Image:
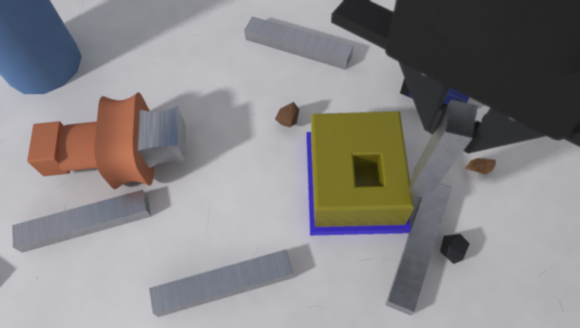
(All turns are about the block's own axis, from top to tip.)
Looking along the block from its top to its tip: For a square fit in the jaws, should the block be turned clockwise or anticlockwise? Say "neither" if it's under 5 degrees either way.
Clockwise
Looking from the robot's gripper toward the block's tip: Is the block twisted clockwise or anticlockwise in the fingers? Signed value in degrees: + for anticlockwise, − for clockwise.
19
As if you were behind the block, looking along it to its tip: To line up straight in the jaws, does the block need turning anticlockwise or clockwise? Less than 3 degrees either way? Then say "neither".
Clockwise
